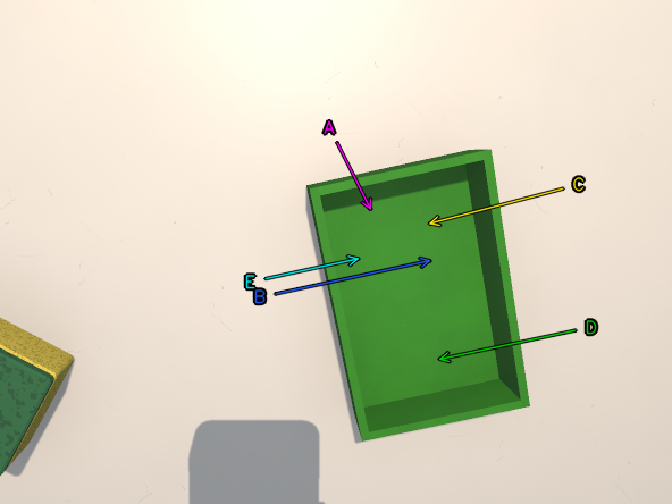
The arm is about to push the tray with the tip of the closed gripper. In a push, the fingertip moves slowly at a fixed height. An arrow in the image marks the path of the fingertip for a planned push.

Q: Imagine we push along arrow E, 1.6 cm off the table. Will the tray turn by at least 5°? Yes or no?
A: Yes
